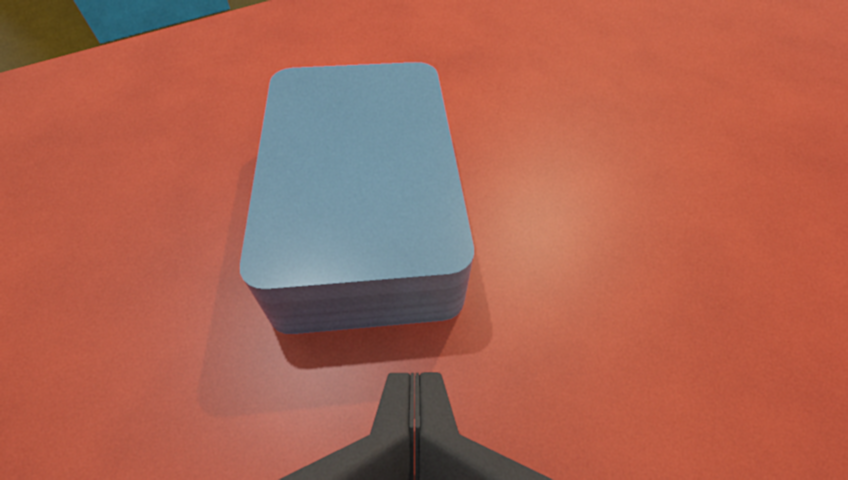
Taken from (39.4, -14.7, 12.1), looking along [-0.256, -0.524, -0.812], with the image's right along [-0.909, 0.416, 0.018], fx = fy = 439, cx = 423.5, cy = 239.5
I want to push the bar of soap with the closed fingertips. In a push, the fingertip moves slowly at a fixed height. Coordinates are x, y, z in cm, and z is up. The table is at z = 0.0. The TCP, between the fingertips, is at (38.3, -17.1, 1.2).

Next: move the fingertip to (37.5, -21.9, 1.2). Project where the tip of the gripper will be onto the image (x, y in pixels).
(375, 252)

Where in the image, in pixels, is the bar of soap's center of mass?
(361, 182)

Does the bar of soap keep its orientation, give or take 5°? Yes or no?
Yes
